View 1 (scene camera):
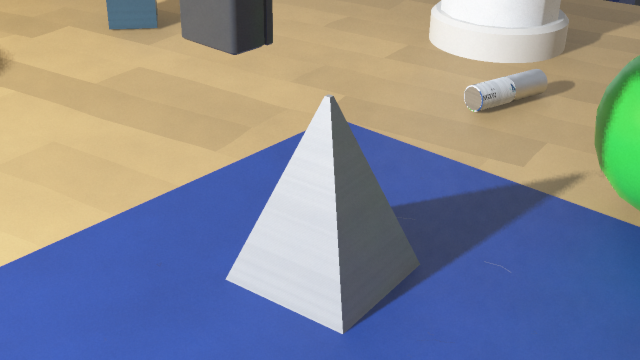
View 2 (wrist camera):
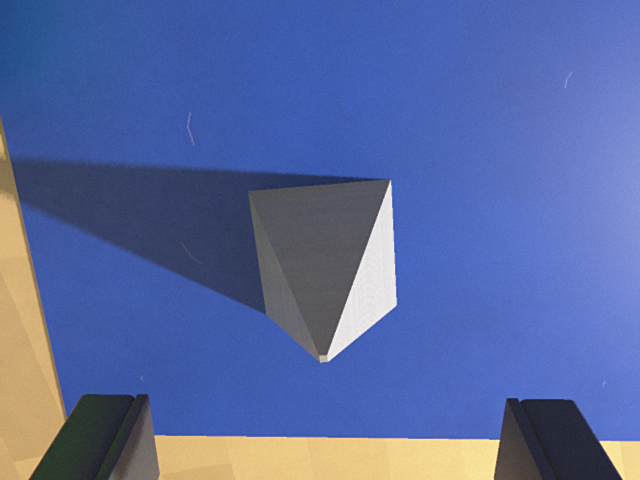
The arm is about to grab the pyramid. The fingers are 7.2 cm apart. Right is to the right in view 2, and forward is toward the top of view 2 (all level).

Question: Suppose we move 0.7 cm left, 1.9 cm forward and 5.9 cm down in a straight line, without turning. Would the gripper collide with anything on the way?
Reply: No
